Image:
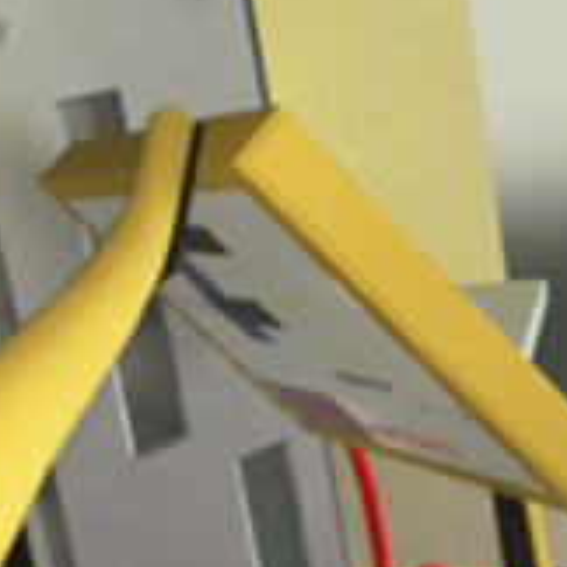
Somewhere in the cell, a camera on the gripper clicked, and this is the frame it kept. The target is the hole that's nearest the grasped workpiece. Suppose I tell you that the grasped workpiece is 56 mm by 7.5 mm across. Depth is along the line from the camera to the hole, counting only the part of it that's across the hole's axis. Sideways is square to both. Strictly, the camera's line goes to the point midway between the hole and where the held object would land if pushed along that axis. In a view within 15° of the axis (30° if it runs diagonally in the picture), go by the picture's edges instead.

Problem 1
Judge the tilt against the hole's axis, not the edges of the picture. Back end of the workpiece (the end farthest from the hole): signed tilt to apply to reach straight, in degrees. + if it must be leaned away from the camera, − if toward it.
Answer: 7°

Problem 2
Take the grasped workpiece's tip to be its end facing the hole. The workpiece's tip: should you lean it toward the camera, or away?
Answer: toward

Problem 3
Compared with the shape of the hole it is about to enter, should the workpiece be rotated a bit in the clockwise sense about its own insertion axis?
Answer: Yes

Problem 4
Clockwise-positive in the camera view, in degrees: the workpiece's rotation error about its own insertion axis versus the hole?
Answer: -32°

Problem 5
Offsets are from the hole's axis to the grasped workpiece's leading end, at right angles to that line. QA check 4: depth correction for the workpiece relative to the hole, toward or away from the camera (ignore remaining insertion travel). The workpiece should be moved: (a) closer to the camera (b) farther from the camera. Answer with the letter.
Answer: a

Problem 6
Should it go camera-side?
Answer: Yes.

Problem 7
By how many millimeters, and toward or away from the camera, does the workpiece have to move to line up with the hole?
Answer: 2.4 mm toward the camera.

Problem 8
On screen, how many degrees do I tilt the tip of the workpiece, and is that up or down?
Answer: 7°, up

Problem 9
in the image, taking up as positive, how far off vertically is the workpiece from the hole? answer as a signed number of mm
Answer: +2.3 mm
